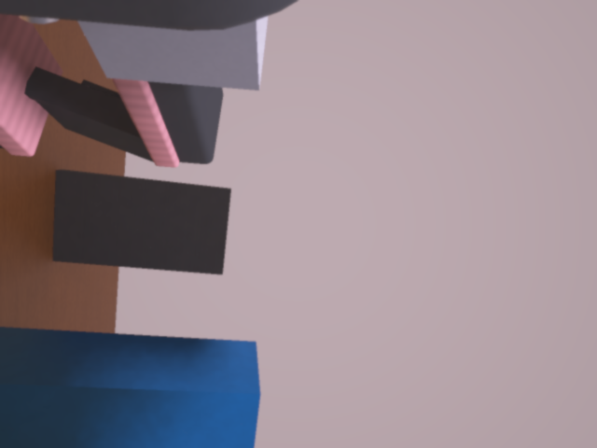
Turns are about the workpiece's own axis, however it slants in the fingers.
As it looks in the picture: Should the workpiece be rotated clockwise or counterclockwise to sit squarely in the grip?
Counterclockwise
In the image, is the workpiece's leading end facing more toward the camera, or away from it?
Away
